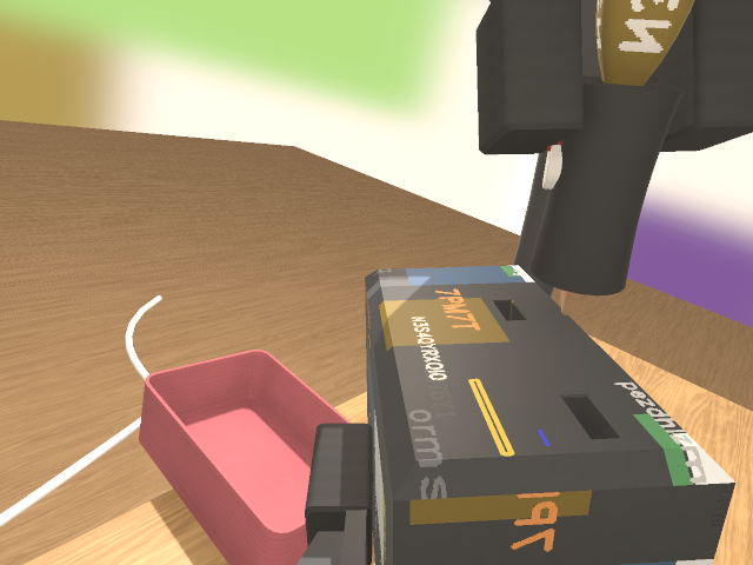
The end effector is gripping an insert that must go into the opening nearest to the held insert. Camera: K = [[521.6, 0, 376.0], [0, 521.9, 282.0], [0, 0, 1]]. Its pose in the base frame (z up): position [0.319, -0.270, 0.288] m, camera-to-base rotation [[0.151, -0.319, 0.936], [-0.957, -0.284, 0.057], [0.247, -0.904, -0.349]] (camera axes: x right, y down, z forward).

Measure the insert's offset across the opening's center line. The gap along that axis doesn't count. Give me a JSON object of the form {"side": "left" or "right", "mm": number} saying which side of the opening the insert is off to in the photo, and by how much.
{"side": "right", "mm": 7.4}
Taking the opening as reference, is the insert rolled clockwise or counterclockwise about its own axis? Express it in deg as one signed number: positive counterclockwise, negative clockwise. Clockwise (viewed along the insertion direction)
-19
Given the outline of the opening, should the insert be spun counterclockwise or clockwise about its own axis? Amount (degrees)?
Counterclockwise, 19°
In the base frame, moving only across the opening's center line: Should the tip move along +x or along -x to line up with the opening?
-x
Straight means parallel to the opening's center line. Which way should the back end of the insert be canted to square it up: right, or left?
It should be canted left.
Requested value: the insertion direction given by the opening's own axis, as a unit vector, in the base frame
[0.03, -0.25, -0.97]
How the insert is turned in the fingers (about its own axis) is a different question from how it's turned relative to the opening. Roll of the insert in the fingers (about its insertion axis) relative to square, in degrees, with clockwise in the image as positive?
19°
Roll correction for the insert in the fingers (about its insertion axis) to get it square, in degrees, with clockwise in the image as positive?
-19°
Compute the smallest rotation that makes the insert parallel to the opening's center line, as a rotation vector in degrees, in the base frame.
[-4, 6, -2]
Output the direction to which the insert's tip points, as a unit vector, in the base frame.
[0.13, -0.18, -0.97]
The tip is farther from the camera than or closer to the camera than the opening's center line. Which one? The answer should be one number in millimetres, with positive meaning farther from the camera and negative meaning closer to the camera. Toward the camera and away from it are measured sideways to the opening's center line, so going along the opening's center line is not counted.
2.5
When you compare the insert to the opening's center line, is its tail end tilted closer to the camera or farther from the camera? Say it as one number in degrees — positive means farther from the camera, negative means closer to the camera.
-5
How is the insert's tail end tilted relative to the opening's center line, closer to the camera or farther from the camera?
Closer
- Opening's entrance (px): (509, 309)
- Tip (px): (567, 305)
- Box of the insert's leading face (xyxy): [559, 295, 575, 317]
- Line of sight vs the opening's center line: 67°
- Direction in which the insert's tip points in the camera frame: [-0.05, 0.89, 0.45]
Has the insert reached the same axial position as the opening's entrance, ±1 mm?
Yes
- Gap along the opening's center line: 0.5 mm
